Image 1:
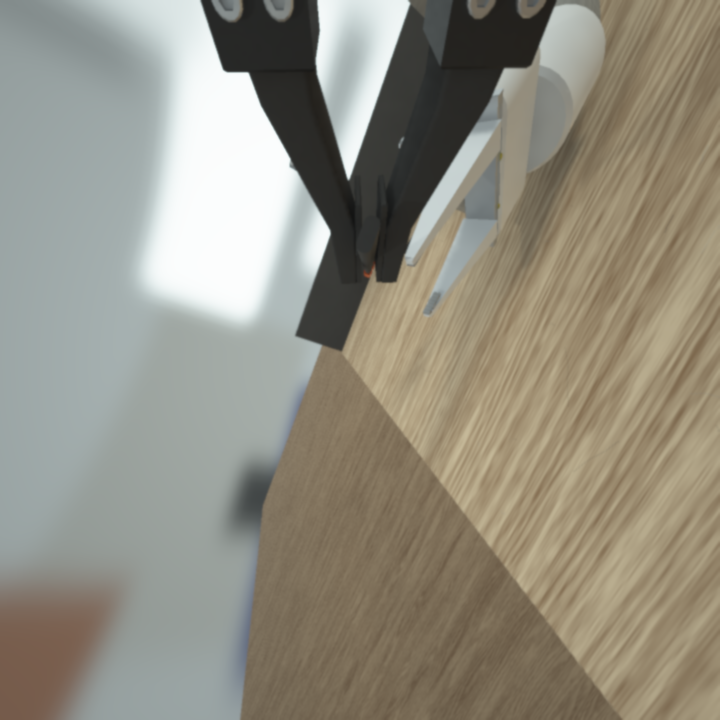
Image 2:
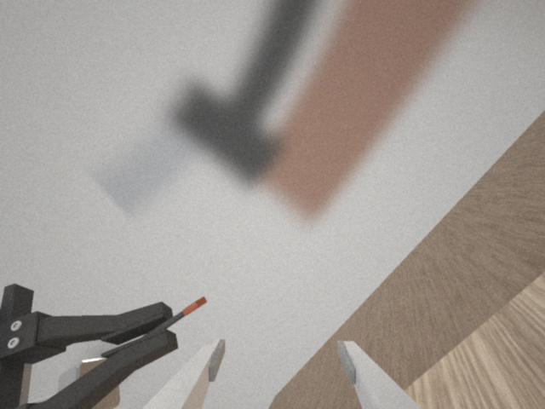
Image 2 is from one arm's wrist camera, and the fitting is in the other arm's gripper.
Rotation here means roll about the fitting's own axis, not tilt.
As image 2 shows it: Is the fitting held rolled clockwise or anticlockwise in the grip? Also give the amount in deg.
anticlockwise, 23°
